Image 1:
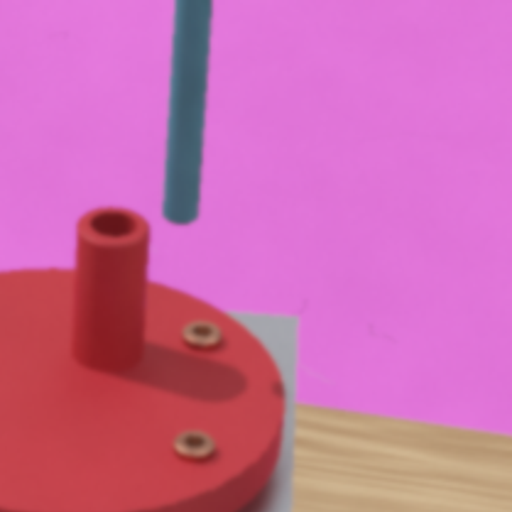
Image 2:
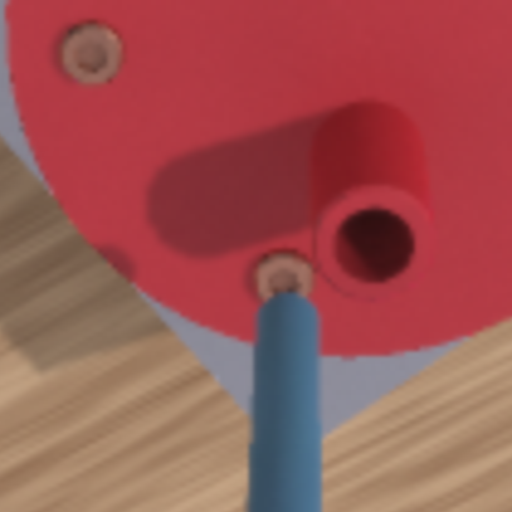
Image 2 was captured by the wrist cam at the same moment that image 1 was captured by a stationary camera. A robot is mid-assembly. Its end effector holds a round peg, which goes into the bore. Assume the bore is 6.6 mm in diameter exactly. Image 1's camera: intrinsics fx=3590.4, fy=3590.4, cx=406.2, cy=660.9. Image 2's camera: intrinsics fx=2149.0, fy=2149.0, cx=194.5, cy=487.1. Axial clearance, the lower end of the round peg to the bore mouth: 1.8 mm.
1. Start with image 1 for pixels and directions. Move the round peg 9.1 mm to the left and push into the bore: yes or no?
Yes. It's already straight, so go ahead.

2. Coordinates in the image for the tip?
[180, 217]

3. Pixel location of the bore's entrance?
[113, 224]

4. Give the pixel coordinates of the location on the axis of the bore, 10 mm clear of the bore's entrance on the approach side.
[116, 161]

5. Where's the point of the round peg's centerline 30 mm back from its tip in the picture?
[192, 22]

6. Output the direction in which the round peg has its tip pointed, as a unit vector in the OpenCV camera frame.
[-0.09, 0.78, 0.62]

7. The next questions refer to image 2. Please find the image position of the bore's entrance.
[373, 245]

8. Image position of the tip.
[287, 319]

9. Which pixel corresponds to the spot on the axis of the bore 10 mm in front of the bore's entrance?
[377, 295]

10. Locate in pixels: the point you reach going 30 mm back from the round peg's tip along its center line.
[284, 498]

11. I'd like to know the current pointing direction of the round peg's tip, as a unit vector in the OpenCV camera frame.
[0.04, -0.49, 0.87]

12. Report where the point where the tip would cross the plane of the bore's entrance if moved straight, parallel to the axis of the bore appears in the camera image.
[287, 310]

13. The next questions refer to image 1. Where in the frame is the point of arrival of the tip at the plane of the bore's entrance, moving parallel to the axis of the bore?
[179, 228]

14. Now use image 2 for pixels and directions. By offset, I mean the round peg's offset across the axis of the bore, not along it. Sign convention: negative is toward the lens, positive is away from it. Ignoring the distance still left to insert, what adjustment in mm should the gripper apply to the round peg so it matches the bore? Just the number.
-5.5

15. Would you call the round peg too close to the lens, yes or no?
No
